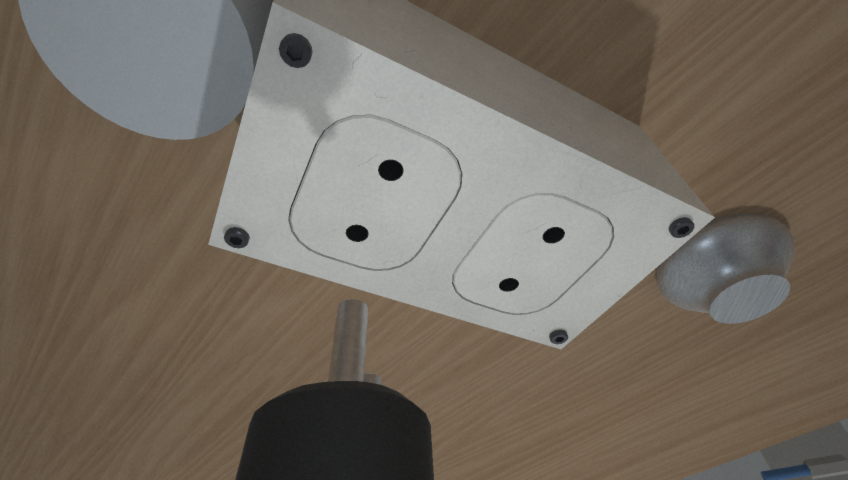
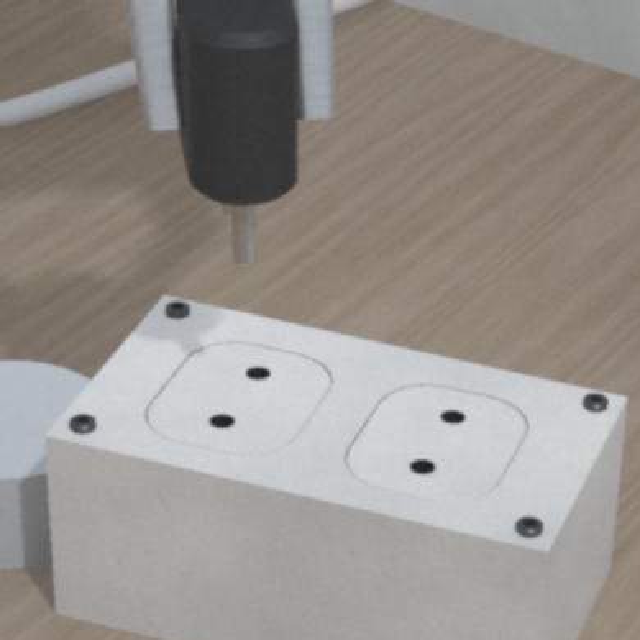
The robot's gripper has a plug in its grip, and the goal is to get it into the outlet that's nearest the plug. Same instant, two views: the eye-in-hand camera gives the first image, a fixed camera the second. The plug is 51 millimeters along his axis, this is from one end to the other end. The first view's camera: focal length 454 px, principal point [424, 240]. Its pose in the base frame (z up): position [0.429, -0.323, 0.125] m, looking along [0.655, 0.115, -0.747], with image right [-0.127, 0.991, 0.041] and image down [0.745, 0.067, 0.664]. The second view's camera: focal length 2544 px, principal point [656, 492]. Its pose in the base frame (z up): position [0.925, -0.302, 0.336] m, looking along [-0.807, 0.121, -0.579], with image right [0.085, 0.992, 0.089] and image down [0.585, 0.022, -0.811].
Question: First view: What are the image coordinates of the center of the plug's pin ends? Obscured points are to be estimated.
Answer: [361, 345]
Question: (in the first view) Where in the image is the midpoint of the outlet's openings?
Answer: [373, 203]
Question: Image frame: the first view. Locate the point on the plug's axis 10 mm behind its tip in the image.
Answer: [357, 405]
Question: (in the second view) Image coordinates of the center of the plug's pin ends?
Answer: [238, 236]
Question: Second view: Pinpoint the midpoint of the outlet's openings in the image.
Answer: [240, 396]
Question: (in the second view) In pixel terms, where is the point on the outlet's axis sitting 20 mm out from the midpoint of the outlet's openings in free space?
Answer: [239, 313]
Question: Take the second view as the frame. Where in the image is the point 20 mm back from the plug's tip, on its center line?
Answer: [237, 145]
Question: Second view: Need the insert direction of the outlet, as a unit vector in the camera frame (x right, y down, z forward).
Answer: [-0.09, 0.81, 0.58]
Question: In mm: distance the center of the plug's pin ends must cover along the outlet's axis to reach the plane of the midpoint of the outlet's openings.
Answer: 37 mm
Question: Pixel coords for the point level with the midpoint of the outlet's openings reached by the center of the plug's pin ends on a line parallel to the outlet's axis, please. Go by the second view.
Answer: [239, 396]
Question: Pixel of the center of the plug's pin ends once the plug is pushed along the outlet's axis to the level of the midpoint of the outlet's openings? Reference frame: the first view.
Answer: [372, 202]
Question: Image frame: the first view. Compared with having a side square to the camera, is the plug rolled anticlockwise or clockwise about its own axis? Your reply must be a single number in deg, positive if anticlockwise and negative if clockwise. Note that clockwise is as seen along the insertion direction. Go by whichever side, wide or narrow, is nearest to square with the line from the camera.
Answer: 9.9
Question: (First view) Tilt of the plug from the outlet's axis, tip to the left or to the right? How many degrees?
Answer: 0.0°
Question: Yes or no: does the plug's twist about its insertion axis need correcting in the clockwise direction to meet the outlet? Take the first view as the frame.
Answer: Yes
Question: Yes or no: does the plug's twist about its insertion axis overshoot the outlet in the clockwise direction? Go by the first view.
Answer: No
